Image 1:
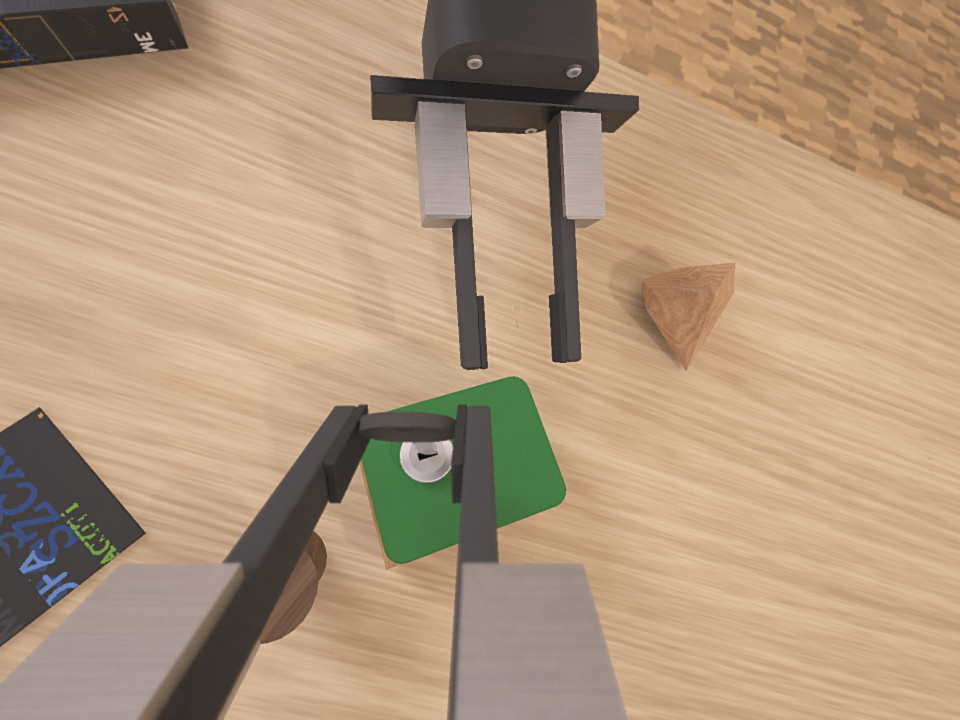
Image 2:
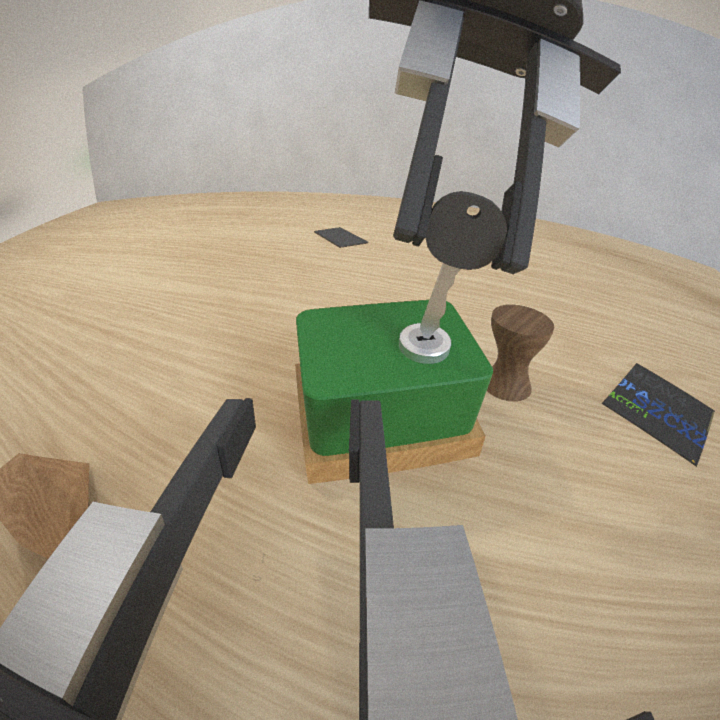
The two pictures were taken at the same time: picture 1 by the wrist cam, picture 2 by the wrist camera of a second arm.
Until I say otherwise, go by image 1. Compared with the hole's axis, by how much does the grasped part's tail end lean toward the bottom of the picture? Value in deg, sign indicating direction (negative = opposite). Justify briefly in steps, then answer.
Leading end at [428, 451]
50 mm back along its center line: [402, 419]
If it were straight, that would be at [441, 419]
The difference has a component of 1.0 px toward the bottom of the picture
At about 4.49 px/mm, that's 1.0 / 4.49 = 0.2 mm
Its tail end leans asin(0.2 / 50) = 0° that way
=> 0
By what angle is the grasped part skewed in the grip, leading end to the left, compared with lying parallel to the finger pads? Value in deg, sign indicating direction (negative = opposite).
0
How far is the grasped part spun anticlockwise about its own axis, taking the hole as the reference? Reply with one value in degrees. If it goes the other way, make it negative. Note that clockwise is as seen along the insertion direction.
-19
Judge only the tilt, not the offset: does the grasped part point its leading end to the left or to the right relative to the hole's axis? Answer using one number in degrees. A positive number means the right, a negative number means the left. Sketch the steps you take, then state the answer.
Leading end at [428, 451]
50 mm back along its center line: [402, 419]
If it were straight, that would be at [441, 419]
The difference has a component of 39.4 px to the left
At about 4.58 px/mm, that's 39.4 / 4.58 = 8.6 mm
Its tail end leans asin(8.6 / 50) = 10° that way, so its leading end points to the right
=> 10
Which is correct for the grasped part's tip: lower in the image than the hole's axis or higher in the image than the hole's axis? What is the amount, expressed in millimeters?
0.8 mm higher
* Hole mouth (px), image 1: [427, 454]
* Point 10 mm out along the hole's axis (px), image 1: [429, 449]
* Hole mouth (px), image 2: [425, 338]
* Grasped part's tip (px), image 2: [426, 336]
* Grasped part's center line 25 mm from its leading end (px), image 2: [450, 273]
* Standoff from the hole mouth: 1.5 mm
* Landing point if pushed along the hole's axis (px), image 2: [425, 339]
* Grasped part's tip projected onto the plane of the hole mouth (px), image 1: [427, 451]
